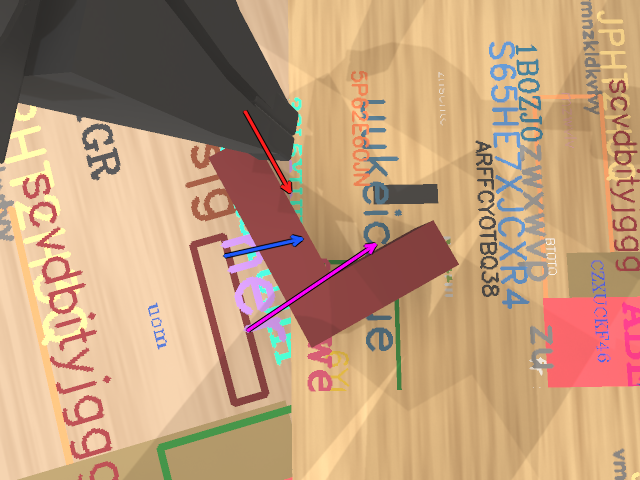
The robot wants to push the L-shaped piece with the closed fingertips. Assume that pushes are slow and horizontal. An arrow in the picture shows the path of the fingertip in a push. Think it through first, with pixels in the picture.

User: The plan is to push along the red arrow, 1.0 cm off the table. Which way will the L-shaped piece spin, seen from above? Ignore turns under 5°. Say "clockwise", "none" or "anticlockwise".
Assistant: Center of mass: (320, 251)
Path: (245, 111) to (289, 191)
Looking along the push, its line passes 0.1 cm left of the center of mass.
That leaves almost no lever to turn it.
Answer: none
